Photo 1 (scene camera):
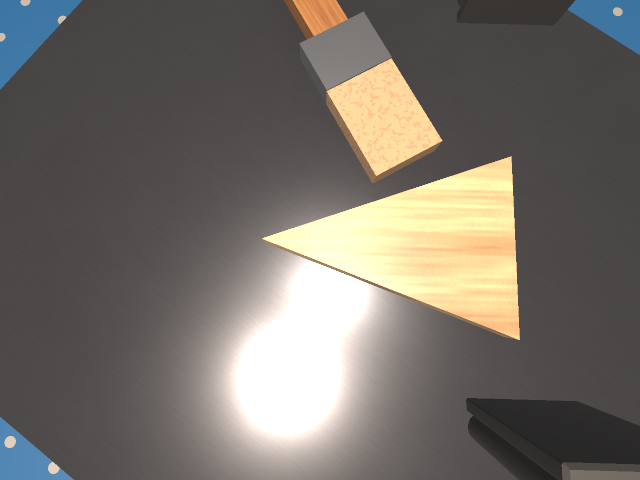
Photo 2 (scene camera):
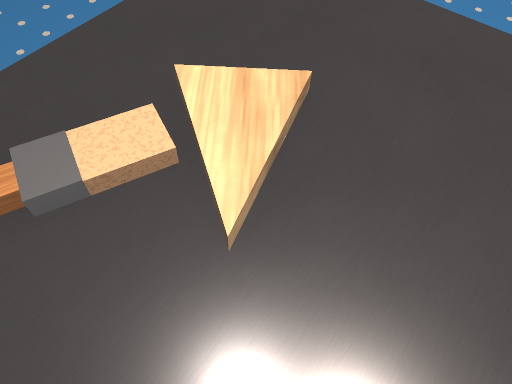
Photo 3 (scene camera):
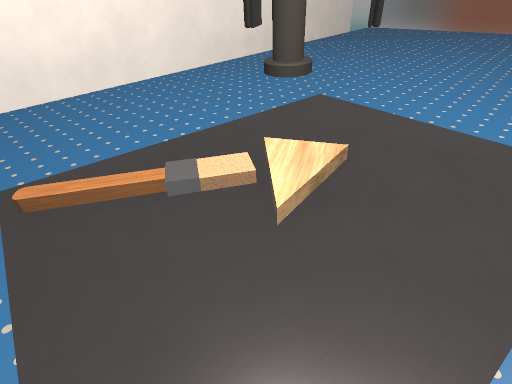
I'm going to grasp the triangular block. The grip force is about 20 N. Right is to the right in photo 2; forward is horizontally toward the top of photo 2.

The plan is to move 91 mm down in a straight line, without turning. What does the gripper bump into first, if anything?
Nothing
